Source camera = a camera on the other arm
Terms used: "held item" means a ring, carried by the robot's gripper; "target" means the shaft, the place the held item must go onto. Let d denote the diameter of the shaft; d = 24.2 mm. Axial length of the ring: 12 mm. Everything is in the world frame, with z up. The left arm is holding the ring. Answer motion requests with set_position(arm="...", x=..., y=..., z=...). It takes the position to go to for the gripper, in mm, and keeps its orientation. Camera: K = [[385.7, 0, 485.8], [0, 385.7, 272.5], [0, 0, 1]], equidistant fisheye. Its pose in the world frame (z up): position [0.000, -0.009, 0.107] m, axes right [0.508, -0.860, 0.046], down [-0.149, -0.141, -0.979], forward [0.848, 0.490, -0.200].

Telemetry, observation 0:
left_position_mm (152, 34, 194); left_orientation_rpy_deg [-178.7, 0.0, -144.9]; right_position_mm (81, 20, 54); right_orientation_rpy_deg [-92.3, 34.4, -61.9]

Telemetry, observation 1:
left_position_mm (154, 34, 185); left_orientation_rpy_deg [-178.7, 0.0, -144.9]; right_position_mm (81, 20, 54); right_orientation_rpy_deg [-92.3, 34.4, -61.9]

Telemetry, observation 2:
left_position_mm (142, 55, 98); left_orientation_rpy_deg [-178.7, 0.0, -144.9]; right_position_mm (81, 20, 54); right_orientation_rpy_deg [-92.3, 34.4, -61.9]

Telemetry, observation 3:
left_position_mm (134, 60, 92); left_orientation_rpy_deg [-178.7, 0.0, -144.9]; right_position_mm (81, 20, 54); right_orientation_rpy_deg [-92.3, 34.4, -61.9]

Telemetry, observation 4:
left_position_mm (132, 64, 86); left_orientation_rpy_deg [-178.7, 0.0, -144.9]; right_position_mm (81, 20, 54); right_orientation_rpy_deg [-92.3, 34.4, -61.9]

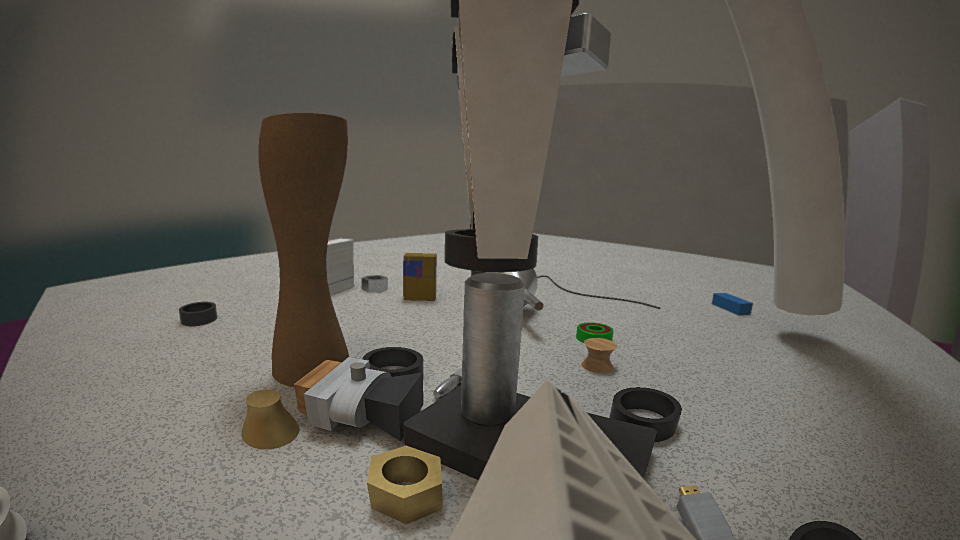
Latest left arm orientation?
[-178.7, 0.0, -144.9]
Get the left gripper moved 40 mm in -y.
set_position(arm="left", x=132, y=24, z=86)
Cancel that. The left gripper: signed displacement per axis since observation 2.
(-10, 9, -12)
